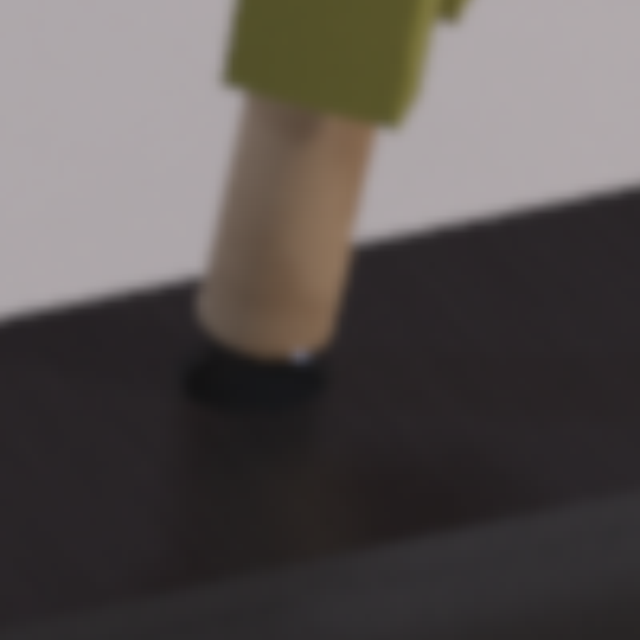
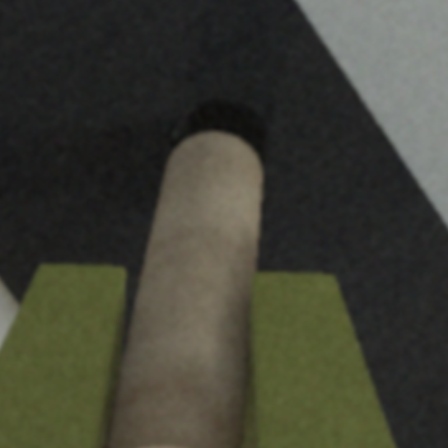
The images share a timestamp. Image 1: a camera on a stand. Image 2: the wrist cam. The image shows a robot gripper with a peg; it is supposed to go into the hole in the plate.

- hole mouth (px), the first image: [252, 374]
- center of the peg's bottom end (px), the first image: [264, 316]
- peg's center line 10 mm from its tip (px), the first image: [296, 176]
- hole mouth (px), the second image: [218, 153]
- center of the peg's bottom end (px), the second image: [214, 175]
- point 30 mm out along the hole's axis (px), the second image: [219, 283]
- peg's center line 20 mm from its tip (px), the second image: [193, 316]
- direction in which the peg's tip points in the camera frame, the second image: [-0.02, -0.33, 0.94]
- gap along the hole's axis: 4 mm
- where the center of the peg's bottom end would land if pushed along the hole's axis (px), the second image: [214, 162]
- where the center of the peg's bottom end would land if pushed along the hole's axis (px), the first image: [264, 378]

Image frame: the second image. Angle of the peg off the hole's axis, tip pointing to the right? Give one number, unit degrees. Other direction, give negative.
4

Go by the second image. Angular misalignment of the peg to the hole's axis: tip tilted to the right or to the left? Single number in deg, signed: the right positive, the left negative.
4

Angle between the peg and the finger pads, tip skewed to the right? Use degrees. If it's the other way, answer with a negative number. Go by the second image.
3

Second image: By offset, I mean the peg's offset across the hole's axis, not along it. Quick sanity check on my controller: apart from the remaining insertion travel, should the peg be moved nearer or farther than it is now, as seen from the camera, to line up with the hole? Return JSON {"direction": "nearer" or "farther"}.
{"direction": "nearer"}

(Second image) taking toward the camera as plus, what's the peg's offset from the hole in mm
-1 mm

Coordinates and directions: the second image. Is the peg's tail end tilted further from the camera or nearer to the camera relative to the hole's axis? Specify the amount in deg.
12° further

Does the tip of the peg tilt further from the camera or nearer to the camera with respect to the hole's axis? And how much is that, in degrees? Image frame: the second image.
12° nearer

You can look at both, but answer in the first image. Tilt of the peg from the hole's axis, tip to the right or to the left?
left

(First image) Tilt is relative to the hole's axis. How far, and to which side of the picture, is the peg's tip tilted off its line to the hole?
11° to the left

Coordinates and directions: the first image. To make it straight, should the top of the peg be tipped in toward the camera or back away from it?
It should be tipped 6 degrees back away from the camera.

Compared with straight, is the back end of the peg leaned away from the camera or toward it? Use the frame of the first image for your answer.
Toward the camera
